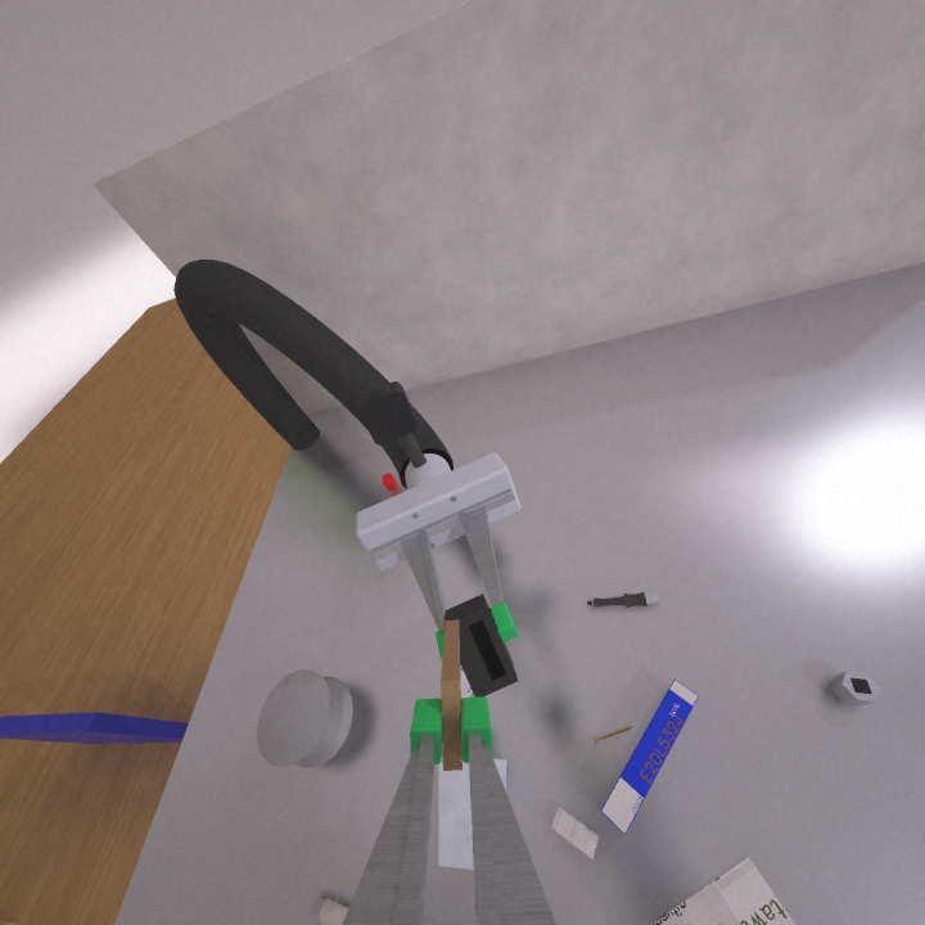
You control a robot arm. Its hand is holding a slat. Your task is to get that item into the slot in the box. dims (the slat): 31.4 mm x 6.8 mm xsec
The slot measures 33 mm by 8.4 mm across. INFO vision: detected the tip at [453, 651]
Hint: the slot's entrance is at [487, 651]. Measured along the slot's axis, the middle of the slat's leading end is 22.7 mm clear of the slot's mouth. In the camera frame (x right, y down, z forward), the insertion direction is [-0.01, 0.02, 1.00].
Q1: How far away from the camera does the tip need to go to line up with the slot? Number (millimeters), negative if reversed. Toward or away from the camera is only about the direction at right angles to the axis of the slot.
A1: +11.7

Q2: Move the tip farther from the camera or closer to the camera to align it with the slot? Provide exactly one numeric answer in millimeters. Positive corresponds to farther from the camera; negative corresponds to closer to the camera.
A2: +11.7

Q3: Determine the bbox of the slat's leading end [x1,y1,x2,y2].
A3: [445, 619, 460, 683]

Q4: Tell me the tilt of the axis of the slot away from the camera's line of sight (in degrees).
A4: 24.9°

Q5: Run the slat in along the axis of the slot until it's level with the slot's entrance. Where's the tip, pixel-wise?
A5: [453, 632]

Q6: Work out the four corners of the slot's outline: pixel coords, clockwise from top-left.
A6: [468, 627], [482, 620], [506, 675], [492, 681]

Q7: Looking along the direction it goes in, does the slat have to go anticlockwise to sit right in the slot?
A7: Yes

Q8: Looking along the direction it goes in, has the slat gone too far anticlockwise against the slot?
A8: No

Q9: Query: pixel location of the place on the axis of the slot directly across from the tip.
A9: [490, 671]

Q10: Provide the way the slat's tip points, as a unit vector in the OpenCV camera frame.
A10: [-0.01, 0.02, 1.00]

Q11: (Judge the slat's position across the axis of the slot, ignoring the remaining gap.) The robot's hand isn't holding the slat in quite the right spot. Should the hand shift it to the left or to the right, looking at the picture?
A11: It should shift it to the right.

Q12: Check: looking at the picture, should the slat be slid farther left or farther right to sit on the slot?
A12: Farther right
